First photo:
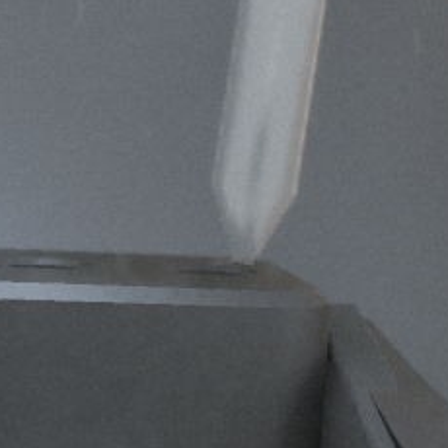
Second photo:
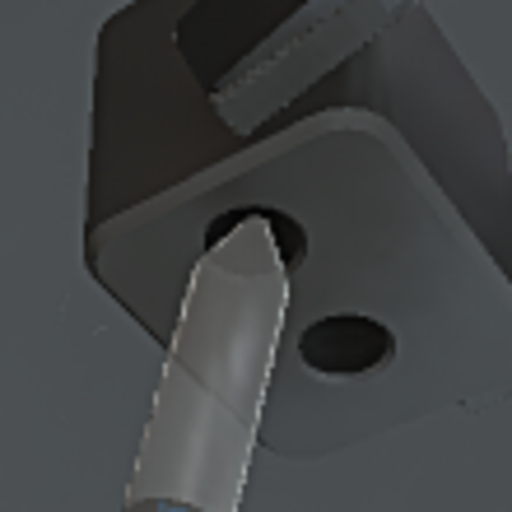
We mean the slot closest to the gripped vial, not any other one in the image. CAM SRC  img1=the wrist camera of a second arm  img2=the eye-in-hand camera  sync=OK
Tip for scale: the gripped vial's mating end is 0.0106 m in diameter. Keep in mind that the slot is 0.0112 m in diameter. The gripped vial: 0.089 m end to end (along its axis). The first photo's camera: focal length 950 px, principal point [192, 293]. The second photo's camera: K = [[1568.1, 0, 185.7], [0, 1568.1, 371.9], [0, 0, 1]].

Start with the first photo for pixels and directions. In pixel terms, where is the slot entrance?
[211, 269]
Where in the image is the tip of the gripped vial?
[241, 264]
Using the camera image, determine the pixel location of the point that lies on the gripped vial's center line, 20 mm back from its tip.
[265, 108]
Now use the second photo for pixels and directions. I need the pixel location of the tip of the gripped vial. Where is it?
[256, 225]
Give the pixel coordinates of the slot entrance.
[252, 247]
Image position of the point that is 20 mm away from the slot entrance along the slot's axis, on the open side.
[257, 376]
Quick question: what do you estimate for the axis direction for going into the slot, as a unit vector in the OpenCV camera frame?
[0.00, -0.75, 0.67]
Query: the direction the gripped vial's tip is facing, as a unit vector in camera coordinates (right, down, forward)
[0.21, -0.72, 0.66]
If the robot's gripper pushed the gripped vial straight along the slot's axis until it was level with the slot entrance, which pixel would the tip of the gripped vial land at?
[256, 219]
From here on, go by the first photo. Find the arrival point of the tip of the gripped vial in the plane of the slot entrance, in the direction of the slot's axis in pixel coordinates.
[241, 272]
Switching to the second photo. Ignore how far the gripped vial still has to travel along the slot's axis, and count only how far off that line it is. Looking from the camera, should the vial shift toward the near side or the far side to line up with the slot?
Far side
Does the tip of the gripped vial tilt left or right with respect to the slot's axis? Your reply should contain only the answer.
right
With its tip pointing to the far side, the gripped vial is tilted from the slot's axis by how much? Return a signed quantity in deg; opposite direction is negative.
2
